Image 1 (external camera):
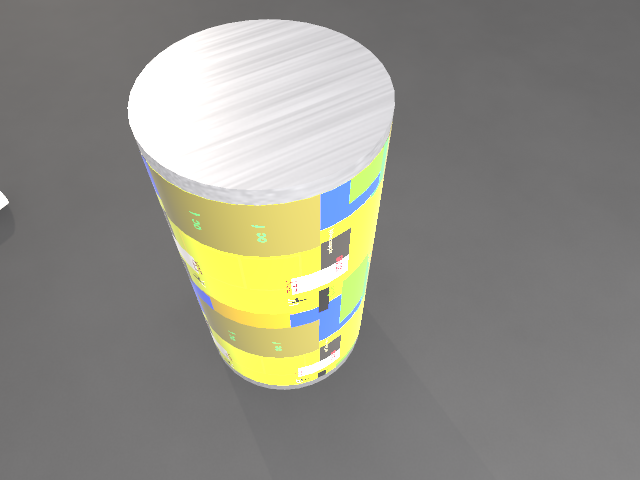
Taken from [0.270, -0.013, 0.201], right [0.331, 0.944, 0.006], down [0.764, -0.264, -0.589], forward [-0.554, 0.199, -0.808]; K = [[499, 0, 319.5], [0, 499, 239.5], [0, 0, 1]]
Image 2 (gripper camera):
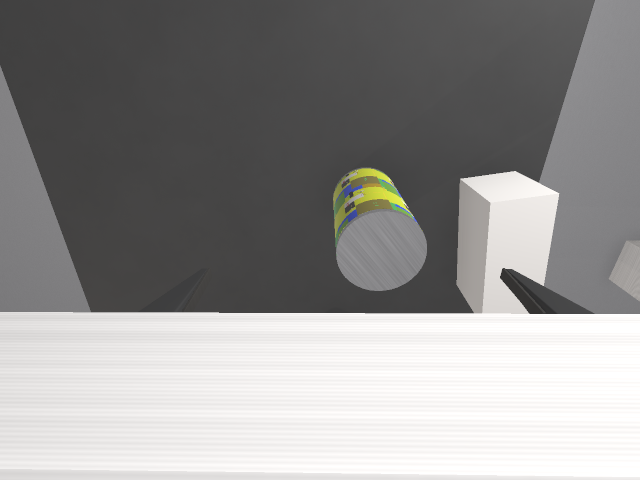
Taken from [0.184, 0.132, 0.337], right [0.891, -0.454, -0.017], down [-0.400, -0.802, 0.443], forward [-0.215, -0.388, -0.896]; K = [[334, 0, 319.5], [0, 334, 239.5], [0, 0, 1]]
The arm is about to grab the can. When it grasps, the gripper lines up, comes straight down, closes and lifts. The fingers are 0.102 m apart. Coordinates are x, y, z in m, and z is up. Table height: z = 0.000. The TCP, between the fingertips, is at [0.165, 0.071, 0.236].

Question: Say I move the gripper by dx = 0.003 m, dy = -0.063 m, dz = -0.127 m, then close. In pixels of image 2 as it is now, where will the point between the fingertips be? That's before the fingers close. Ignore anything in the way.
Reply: [380, 245]

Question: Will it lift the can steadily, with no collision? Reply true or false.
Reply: true
